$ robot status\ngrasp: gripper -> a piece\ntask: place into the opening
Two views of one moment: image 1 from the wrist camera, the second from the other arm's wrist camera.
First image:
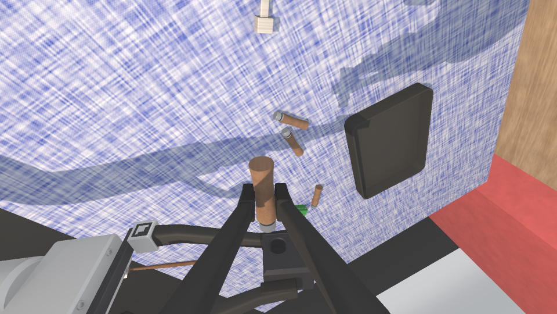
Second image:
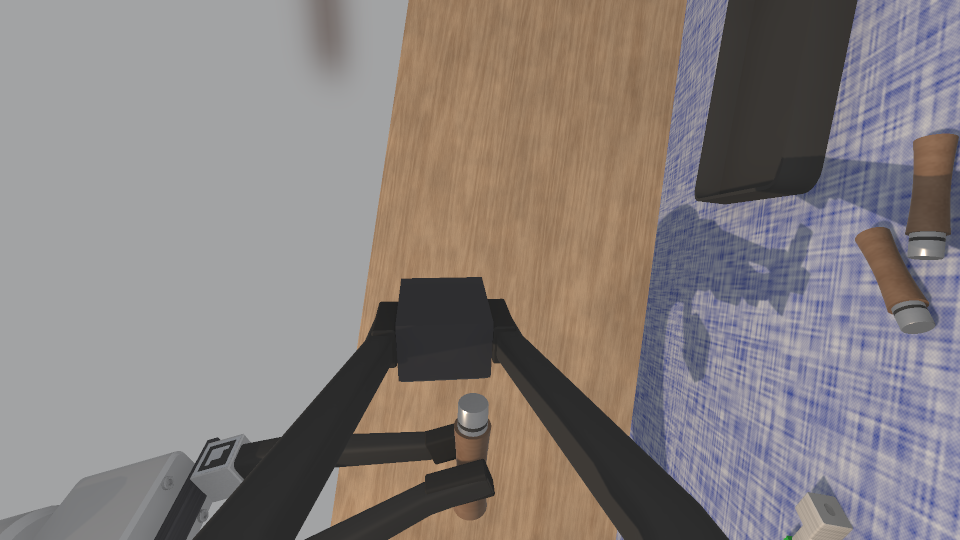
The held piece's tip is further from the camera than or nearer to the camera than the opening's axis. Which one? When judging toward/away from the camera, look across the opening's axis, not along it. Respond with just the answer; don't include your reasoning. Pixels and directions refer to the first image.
further
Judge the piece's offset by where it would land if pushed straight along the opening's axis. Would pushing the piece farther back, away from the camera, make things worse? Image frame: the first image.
Yes
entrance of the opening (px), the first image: (278, 245)
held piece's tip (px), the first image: (268, 226)
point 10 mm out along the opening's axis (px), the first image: (277, 235)
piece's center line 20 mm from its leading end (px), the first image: (265, 203)
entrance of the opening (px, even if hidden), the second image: (454, 364)
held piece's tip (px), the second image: (473, 402)
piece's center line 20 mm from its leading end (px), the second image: (471, 447)
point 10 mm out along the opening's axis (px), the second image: (454, 387)
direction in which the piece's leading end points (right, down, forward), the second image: [0.03, -0.92, -0.40]
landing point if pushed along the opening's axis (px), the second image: (474, 374)
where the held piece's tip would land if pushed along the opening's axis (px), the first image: (268, 238)
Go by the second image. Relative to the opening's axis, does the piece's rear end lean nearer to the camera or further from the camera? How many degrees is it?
nearer, 2°
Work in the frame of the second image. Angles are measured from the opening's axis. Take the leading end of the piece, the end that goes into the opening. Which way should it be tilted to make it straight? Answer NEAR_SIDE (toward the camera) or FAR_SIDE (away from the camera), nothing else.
NEAR_SIDE
